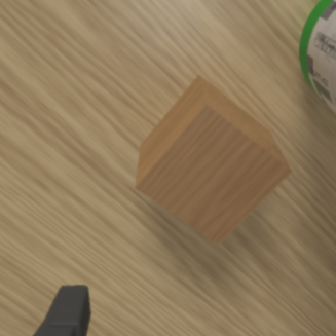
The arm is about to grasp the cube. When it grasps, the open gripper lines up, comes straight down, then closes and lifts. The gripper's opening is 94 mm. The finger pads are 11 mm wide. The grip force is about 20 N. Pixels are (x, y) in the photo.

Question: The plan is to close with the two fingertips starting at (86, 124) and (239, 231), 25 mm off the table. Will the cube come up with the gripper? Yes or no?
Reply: Yes
